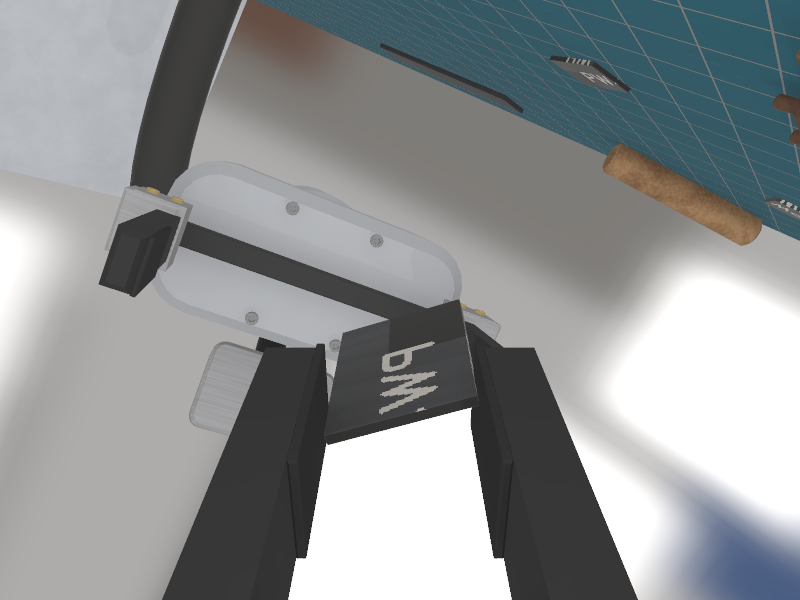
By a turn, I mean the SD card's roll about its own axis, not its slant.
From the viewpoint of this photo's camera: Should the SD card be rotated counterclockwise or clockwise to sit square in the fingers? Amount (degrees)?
18.4 degrees clockwise

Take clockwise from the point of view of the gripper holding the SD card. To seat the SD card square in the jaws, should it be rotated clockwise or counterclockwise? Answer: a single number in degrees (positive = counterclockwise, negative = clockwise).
-18.4

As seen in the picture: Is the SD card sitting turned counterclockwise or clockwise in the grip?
counterclockwise

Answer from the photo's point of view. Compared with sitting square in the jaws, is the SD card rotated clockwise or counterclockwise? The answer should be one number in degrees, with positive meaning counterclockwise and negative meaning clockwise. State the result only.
18.4

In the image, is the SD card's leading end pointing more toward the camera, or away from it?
away
